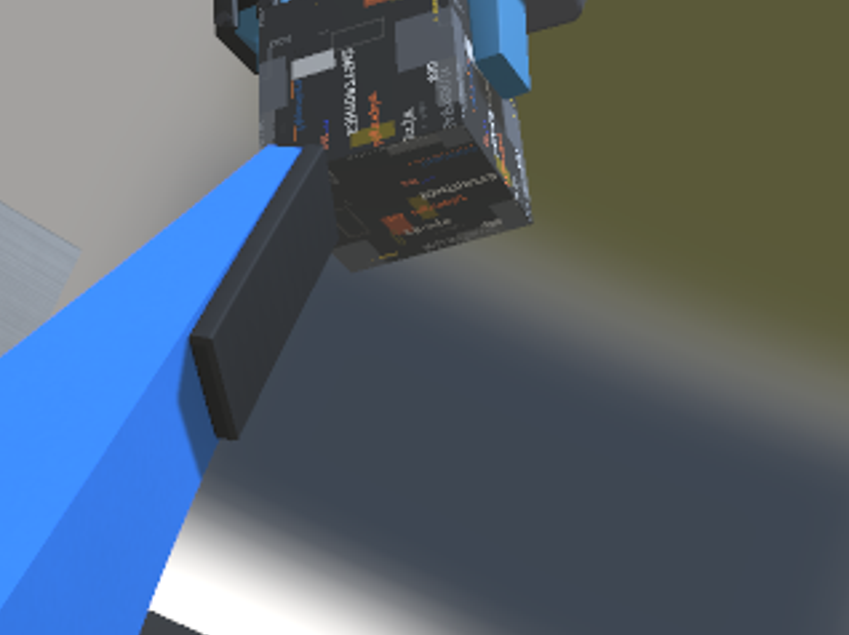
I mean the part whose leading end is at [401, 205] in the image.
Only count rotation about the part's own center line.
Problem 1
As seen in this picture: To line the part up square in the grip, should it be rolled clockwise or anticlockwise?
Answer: anticlockwise
